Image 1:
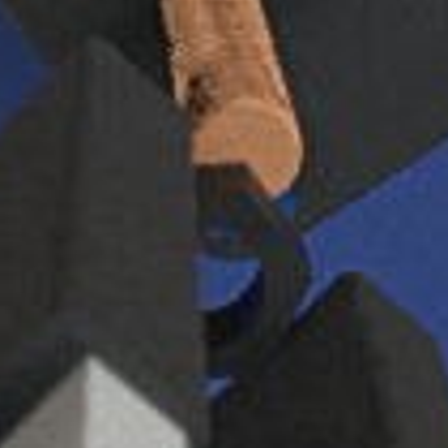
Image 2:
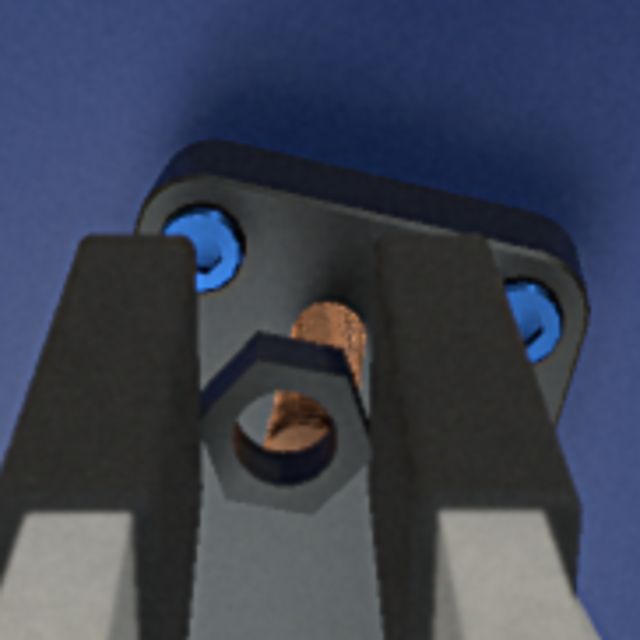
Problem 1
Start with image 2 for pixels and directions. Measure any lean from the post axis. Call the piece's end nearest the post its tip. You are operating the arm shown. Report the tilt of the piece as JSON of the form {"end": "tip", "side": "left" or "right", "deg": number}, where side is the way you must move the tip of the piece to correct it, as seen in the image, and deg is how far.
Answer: {"end": "tip", "side": "right", "deg": 5}
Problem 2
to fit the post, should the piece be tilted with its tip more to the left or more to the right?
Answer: right
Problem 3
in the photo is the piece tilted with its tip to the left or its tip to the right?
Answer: left
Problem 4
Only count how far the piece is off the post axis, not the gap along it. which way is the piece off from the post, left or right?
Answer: left
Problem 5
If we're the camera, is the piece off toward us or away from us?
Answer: toward us
